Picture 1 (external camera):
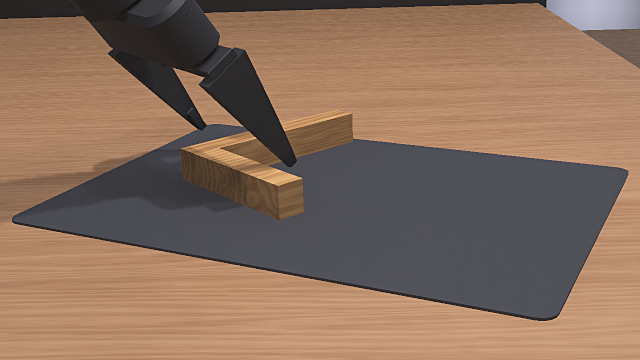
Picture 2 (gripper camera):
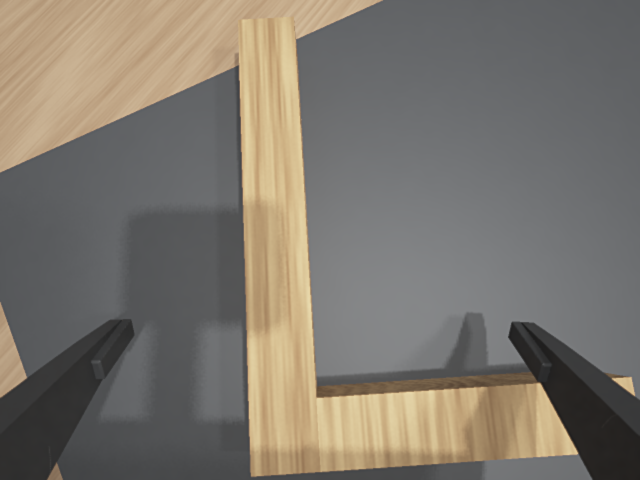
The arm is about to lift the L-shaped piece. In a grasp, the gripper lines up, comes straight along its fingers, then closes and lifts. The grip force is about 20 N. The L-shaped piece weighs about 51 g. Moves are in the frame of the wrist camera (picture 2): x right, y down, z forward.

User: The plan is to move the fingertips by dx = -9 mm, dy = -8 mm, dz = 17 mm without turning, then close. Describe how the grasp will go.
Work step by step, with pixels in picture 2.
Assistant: Open fingertips: (128, 290) and (455, 292)
Their height above the table: 5 mm
Way in: clear.
The fingers overlap it by 22 mm from their tips.
Width at the pads: 18 mm
Once gripped, the pads press on it head-on.
Weight: about 51 g
Center of mass: (346, 296)
The pads can hold that.
Answer: It's held firmly, and lifts cleanly.
